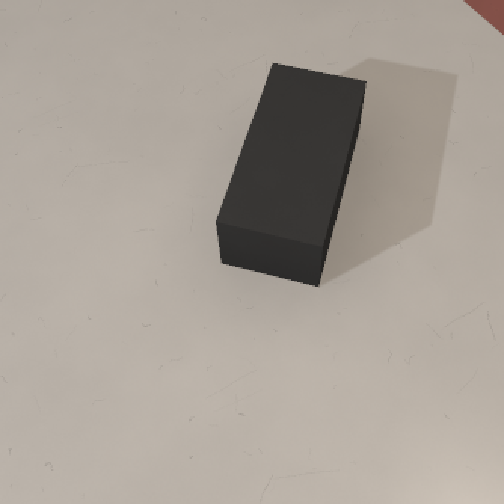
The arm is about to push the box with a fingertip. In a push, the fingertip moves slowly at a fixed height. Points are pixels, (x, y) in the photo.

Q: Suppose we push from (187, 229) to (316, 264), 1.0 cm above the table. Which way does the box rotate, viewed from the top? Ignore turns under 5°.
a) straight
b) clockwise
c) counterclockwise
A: c
